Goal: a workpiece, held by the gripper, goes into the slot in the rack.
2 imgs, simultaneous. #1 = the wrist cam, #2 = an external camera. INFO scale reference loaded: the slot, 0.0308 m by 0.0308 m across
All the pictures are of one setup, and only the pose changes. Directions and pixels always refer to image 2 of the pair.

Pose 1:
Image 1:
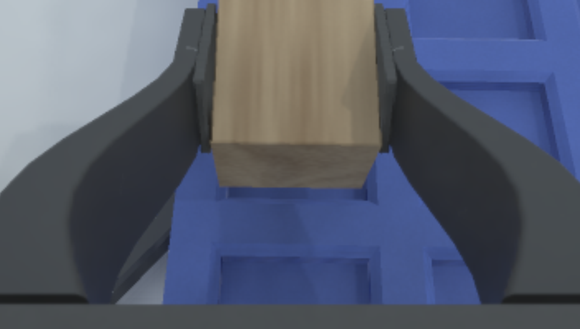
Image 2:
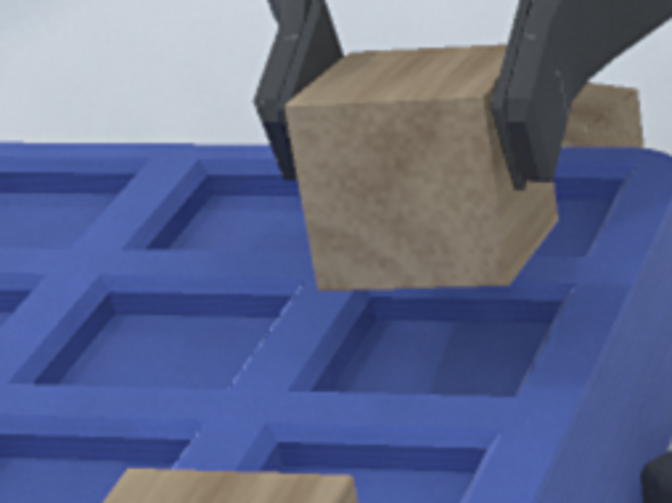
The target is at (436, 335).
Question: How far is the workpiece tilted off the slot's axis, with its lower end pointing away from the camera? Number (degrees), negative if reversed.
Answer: -8
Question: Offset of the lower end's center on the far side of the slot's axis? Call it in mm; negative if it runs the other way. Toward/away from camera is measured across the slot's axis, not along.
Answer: 2.8

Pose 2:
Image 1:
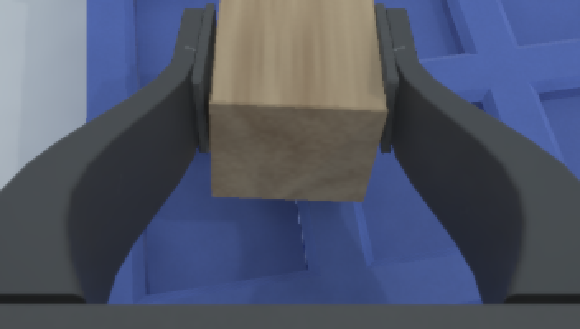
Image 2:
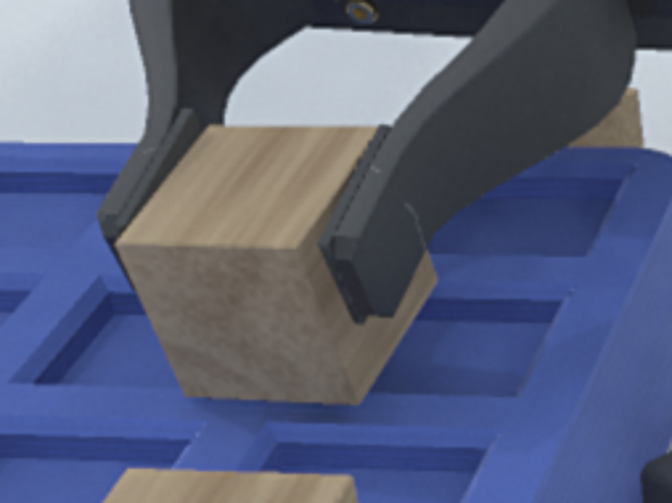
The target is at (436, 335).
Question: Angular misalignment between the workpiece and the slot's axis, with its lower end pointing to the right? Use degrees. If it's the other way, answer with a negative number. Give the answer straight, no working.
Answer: 9
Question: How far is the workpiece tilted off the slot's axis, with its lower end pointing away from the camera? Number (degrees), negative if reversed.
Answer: 7
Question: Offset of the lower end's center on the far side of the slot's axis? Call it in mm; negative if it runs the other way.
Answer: -3.0

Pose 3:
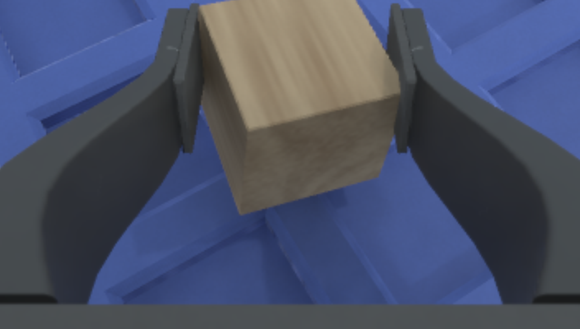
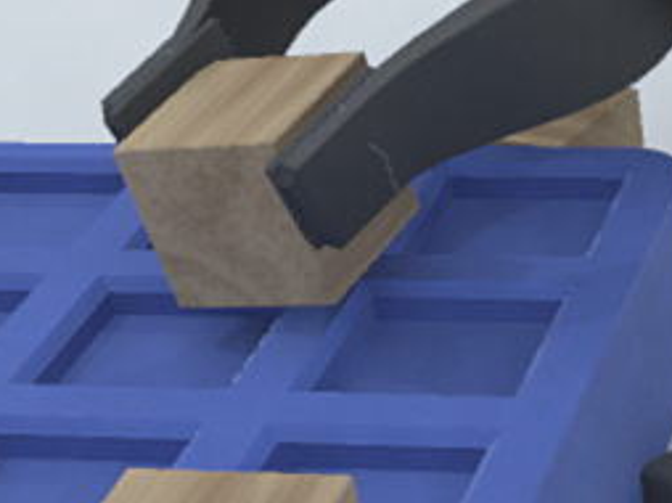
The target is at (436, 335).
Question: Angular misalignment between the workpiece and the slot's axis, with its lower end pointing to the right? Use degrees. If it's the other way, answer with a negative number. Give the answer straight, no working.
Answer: 10
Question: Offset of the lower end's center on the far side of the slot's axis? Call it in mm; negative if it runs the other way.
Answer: 26.3

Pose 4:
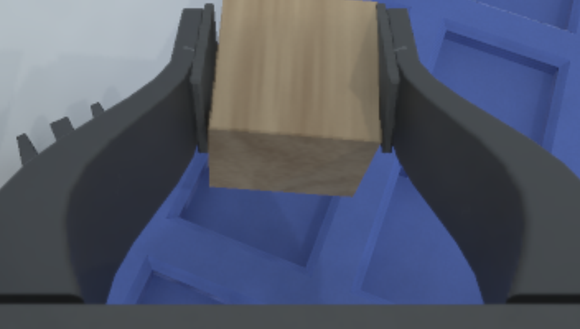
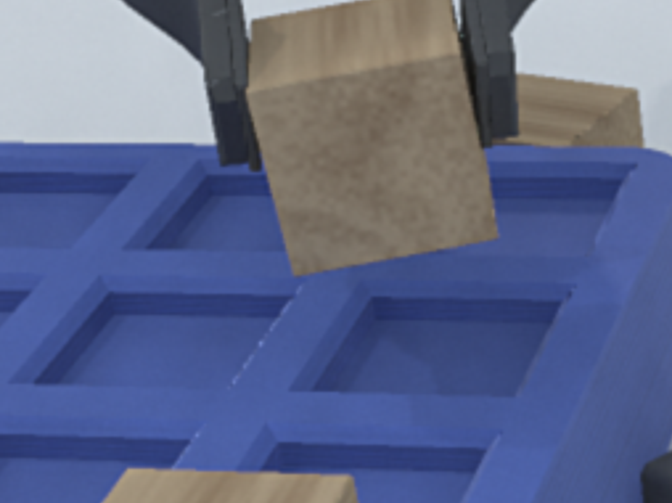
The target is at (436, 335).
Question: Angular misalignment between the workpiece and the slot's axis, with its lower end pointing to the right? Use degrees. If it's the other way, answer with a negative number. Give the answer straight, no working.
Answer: 3
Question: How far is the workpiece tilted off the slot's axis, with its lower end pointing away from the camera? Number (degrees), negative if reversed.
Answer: -2
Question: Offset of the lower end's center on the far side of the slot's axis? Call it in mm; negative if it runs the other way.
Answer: -2.9

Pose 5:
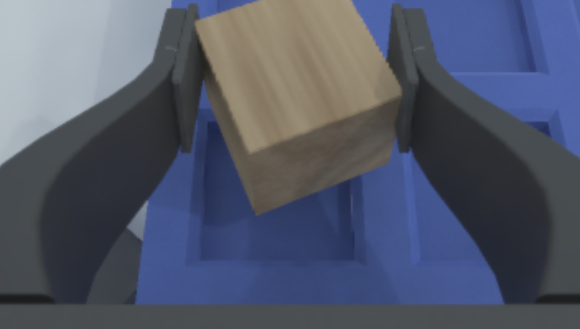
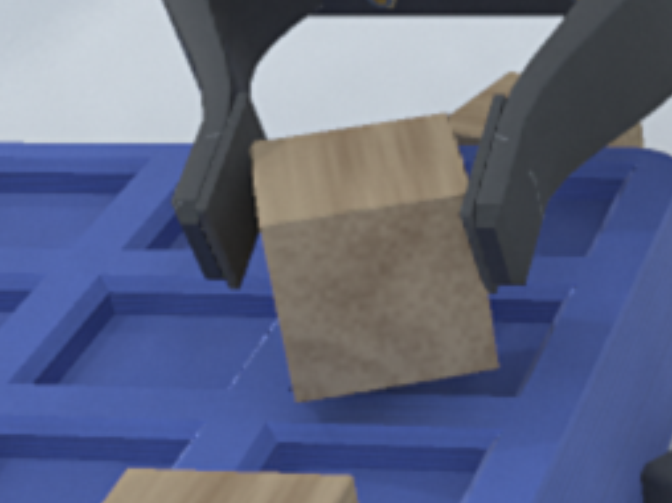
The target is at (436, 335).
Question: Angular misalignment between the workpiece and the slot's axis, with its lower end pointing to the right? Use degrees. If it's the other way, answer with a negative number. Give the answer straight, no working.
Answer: 0
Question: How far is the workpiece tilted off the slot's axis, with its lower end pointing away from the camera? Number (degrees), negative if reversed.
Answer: 0
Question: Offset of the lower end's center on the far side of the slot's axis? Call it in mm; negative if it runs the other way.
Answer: -7.8
